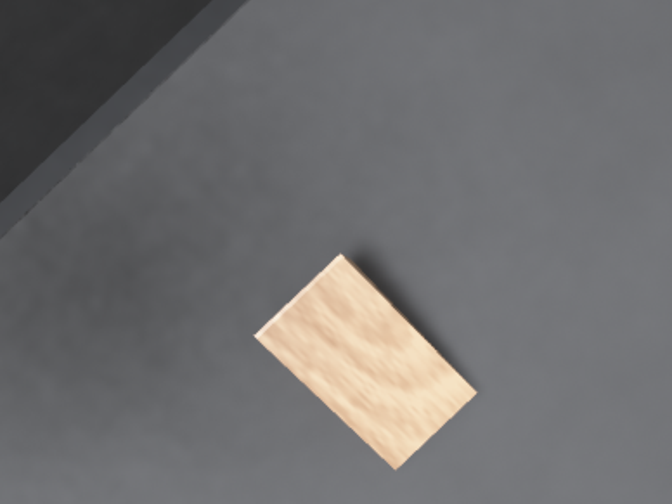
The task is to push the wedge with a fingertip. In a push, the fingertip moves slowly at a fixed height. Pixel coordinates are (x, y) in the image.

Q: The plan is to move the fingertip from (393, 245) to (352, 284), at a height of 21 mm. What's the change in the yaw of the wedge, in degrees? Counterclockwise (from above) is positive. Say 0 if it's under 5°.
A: 18
